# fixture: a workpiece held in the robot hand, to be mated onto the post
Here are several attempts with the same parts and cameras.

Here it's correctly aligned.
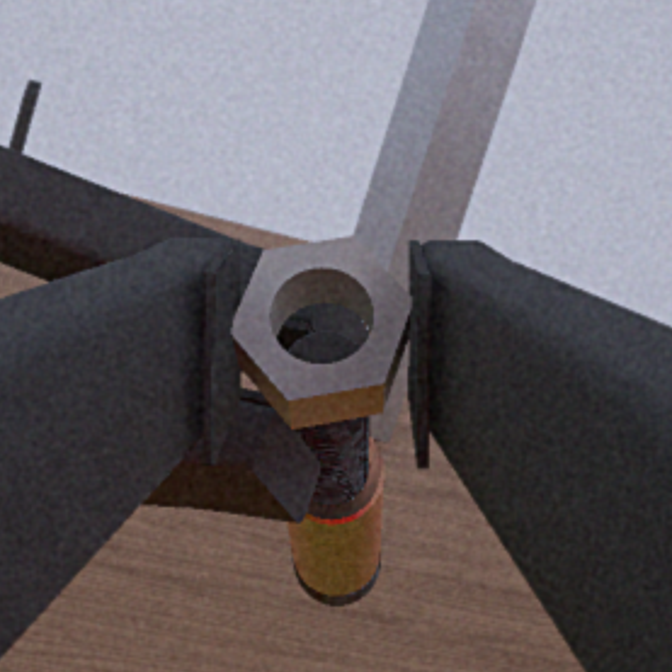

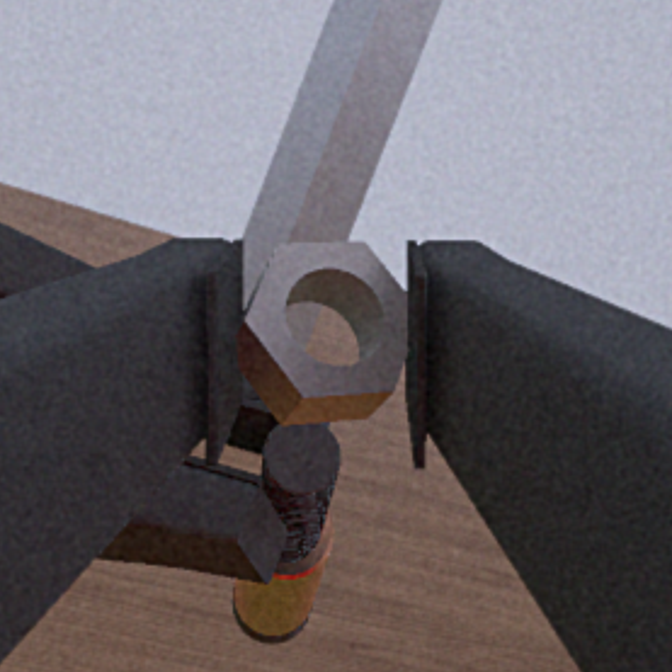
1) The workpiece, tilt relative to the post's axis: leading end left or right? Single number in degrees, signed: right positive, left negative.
-12

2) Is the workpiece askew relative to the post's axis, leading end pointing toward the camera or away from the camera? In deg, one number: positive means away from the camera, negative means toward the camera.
-2

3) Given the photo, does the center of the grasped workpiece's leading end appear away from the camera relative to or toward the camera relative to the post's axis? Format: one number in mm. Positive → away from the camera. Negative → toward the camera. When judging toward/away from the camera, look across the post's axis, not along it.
1.5

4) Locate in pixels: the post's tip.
[302, 454]

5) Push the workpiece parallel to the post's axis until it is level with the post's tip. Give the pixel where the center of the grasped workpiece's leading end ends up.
[294, 442]
